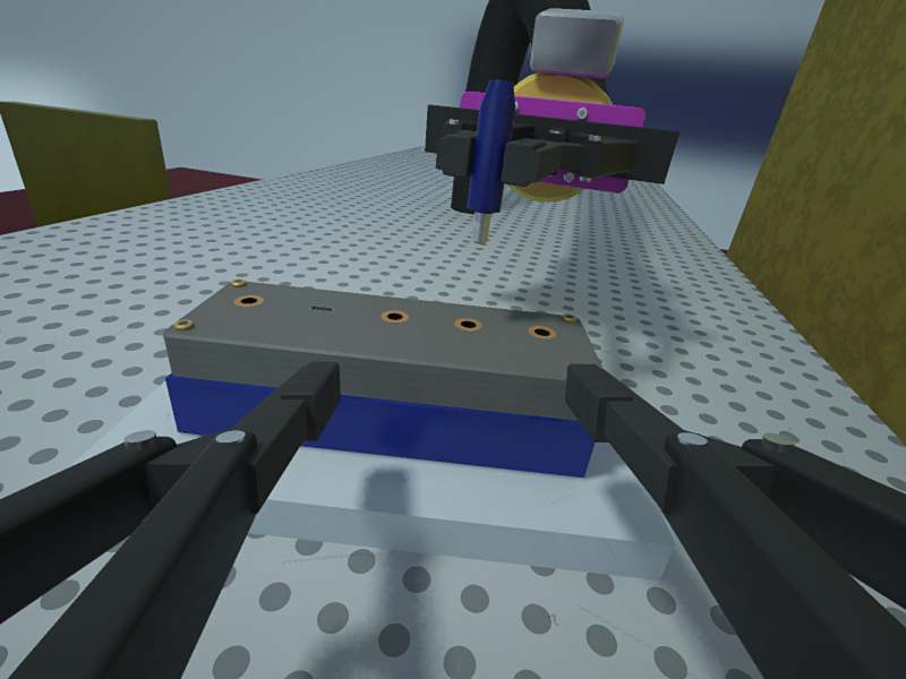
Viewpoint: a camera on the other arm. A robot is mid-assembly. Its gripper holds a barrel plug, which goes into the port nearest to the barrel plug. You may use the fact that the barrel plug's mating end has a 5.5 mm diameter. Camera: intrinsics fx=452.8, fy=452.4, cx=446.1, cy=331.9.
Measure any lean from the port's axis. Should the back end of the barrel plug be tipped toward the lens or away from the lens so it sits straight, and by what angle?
Toward the lens, 6°

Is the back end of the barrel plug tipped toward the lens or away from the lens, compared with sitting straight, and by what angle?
Away from the lens, 6°
